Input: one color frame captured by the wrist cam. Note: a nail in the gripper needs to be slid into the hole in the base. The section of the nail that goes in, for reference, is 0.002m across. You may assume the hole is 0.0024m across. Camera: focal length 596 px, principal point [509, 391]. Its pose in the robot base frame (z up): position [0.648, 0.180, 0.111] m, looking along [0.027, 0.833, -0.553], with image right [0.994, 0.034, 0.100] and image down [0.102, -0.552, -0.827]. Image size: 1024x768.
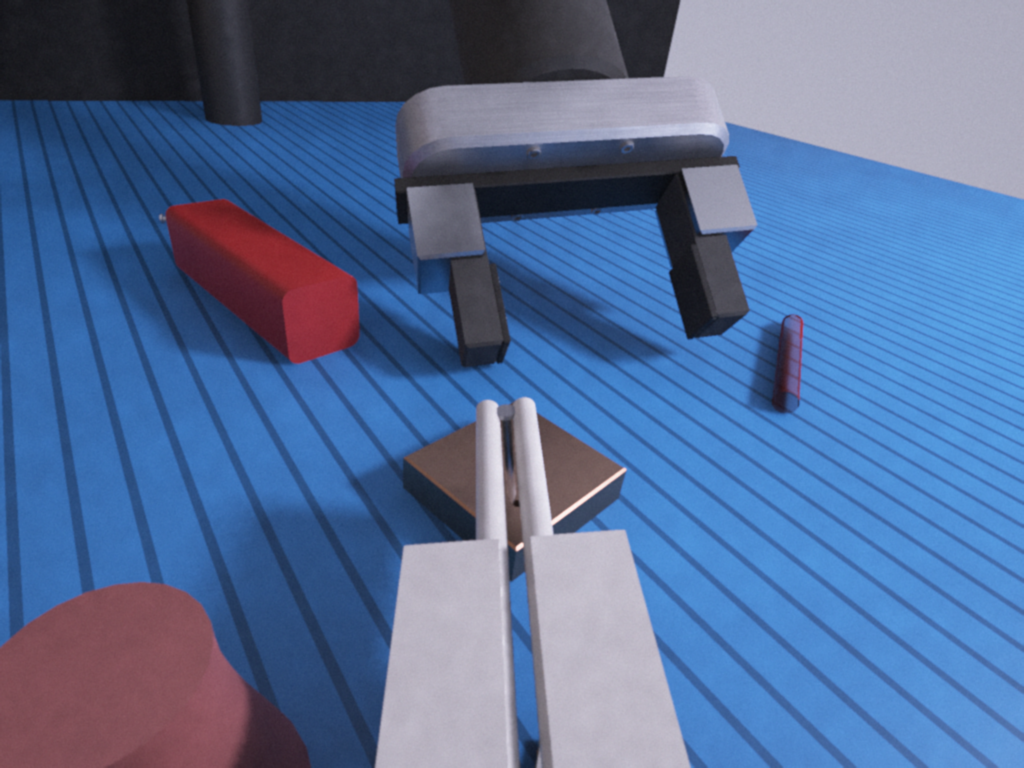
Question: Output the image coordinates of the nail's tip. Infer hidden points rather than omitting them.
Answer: [512, 503]

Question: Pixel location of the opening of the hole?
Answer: [517, 503]

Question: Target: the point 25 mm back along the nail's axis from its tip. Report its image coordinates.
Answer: [506, 418]

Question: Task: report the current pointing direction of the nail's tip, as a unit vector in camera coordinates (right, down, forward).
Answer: [0.05, 0.83, 0.56]

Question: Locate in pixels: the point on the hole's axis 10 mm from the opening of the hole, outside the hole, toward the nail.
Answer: [522, 471]

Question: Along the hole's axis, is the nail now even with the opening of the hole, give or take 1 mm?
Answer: yes

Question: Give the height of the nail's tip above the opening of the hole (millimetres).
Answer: 0.2 mm

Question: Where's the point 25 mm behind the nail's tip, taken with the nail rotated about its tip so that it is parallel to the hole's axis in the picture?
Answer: [524, 418]

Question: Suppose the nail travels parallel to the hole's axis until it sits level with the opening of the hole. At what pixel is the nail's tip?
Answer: [512, 503]

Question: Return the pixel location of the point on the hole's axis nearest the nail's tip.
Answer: [517, 503]

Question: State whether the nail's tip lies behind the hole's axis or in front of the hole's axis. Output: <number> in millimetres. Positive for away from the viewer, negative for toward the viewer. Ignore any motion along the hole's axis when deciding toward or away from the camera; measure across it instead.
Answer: -0.4

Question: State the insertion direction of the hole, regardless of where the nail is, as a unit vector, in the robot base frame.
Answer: [0.00, 0.00, -1.00]

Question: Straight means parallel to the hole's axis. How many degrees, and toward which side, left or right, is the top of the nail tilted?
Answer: 9 degrees, left

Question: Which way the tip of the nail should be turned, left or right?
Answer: It should be turned to the left.

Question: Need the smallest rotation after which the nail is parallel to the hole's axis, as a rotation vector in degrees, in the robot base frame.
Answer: [-1, 9, 0]

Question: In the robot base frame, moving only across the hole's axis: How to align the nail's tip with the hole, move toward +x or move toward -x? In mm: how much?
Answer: +x, 1.2 mm

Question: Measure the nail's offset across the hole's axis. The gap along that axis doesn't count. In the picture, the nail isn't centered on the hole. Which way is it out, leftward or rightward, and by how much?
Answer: Leftward, 1.2 mm

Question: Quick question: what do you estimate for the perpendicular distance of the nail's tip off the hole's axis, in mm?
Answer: 1.3 mm
